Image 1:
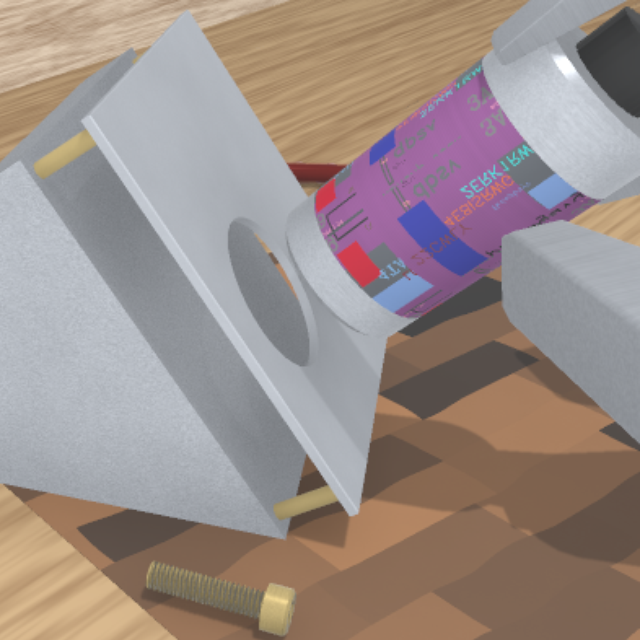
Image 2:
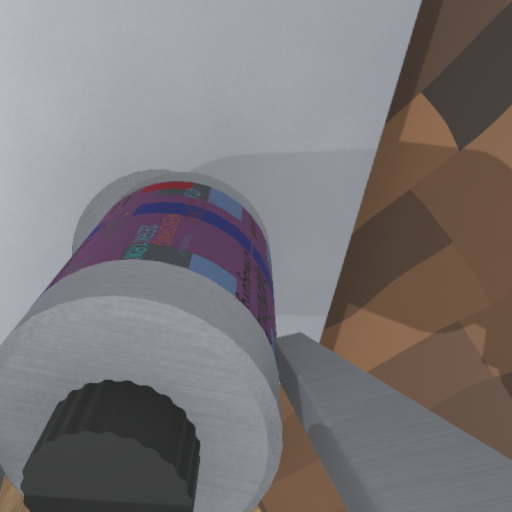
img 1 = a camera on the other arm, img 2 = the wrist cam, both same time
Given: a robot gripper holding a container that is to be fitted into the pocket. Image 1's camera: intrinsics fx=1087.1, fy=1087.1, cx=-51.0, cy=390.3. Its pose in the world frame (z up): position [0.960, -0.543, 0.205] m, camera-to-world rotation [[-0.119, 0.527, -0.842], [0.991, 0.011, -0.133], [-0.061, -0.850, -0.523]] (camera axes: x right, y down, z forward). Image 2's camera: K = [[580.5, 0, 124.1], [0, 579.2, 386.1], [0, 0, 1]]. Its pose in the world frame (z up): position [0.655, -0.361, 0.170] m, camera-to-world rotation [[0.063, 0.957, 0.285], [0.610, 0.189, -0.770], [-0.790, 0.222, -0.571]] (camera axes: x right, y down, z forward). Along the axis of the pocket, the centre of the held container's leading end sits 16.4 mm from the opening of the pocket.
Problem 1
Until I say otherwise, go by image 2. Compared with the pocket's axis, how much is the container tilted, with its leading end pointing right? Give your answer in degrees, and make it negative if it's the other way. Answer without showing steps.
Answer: 12
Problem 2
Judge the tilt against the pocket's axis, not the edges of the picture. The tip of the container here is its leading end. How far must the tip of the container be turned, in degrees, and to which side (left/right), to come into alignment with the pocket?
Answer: 12 degrees, left
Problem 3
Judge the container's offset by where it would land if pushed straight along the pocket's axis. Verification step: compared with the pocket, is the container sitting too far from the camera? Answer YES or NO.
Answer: NO
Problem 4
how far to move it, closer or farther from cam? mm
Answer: farther, 1.8 mm
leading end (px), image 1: (337, 274)
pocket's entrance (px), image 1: (274, 290)
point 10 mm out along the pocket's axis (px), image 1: (305, 275)
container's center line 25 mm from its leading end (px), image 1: (410, 222)
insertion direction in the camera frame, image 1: [-0.71, 0.37, 0.60]
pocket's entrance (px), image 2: (154, 256)
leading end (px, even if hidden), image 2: (181, 260)
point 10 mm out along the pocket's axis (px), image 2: (157, 267)
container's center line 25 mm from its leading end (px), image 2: (170, 297)
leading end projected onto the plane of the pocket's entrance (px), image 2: (175, 243)
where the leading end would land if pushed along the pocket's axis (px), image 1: (286, 299)
